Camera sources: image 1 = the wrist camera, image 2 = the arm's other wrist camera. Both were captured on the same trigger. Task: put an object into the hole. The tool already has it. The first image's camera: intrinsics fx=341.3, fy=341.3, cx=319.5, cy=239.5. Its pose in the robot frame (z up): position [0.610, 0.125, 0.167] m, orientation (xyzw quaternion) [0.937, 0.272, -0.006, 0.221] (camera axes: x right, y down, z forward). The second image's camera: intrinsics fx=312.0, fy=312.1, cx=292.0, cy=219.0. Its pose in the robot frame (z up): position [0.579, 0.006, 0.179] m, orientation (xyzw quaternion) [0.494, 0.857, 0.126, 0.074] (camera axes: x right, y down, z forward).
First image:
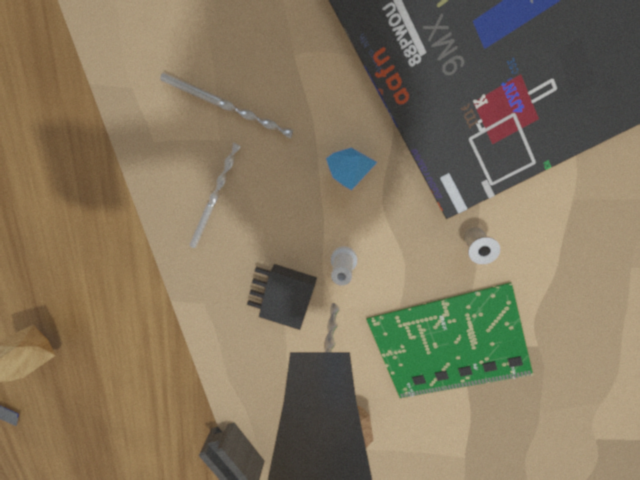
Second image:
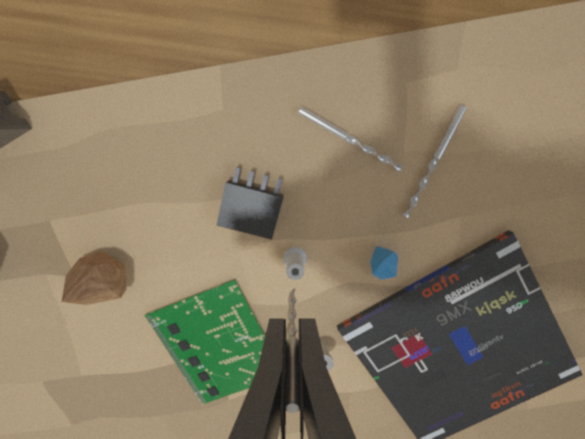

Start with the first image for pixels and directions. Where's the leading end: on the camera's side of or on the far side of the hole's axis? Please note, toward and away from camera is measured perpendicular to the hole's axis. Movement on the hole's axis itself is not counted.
Far side
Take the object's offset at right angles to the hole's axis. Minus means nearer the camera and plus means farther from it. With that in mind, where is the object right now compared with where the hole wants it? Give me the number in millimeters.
+1.5 mm
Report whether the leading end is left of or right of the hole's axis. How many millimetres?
0.7 mm left
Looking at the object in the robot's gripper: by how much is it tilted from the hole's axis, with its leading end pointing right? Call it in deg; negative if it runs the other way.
0
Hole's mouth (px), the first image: x=341, y=277
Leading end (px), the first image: x=335, y=306
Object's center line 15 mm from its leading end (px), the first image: x=332, y=327
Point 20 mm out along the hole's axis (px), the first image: x=338, y=300
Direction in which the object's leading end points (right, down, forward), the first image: [0.13, -0.41, 0.90]
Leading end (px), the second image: x=292, y=291
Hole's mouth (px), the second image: x=295, y=272
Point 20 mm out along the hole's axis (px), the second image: x=295, y=290
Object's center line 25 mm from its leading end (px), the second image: x=292, y=322
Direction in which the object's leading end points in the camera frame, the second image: [0.00, -0.29, 0.96]
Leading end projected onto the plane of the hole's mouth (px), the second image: x=292, y=270
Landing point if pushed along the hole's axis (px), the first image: x=339, y=279
